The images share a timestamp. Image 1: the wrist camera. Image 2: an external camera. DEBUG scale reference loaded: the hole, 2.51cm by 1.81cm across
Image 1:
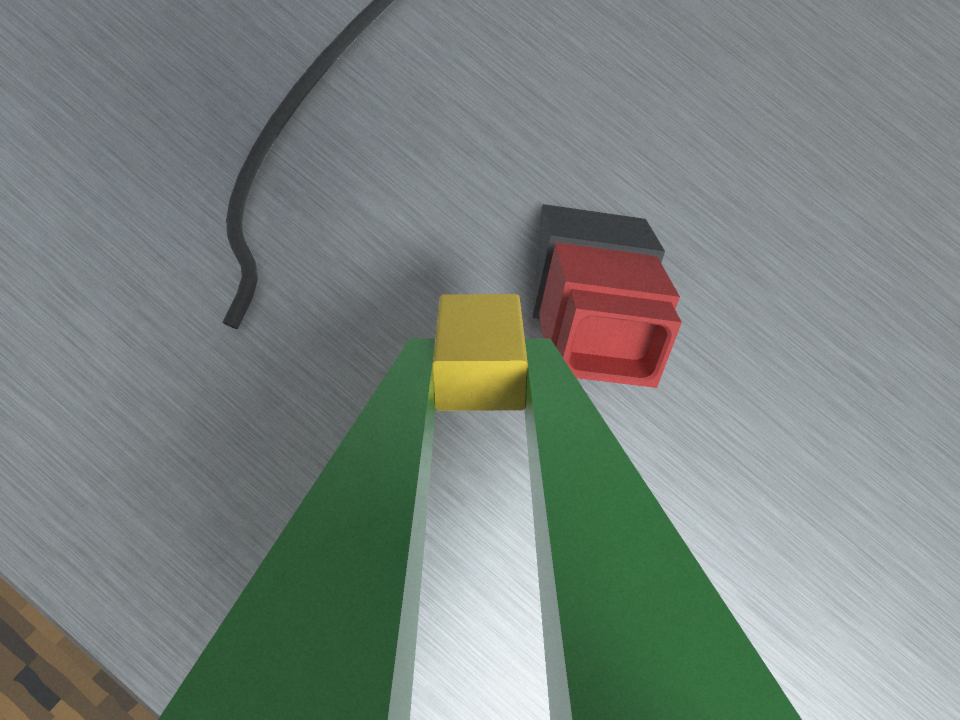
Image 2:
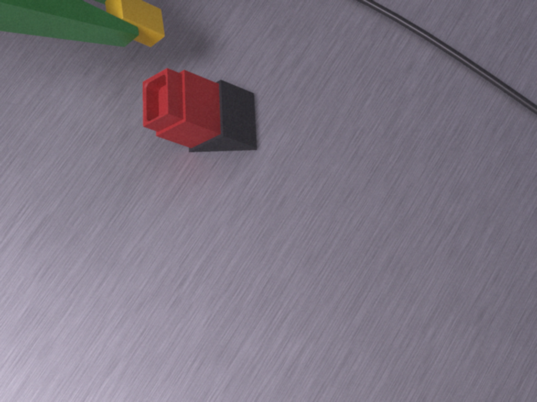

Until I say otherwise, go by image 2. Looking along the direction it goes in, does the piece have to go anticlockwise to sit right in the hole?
No
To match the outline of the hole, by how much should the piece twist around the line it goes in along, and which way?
Clockwise, 8°.
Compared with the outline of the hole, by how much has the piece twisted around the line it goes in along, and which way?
Anticlockwise, 8°.
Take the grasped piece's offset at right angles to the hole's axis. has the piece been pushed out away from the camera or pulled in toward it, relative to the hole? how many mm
pushed out away from the camera, 17.1 mm
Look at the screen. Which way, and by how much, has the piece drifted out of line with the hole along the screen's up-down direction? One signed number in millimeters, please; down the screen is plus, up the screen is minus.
-37.7 mm
